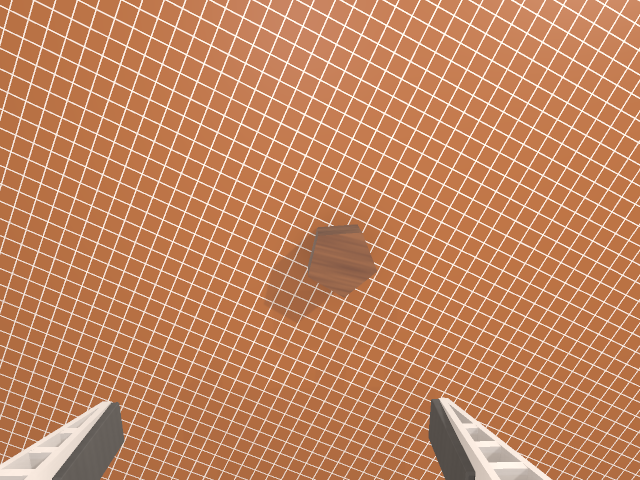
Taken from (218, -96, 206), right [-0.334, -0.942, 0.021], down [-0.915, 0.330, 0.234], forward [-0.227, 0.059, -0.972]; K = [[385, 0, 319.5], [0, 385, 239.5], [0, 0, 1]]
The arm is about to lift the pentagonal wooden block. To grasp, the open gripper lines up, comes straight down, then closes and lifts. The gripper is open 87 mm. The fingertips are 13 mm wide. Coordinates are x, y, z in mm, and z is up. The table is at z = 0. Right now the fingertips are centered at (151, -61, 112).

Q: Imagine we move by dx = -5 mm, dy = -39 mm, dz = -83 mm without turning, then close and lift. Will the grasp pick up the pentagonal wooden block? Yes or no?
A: No

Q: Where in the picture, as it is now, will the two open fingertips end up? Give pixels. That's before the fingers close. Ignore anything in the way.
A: (280, 287) and (457, 286)

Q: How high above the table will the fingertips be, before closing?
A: 29 mm

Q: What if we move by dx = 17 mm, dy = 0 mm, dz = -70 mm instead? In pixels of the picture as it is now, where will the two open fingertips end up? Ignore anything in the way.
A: (180, 282) and (373, 281)

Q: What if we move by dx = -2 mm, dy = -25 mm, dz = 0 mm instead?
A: (207, 400) and (515, 396)
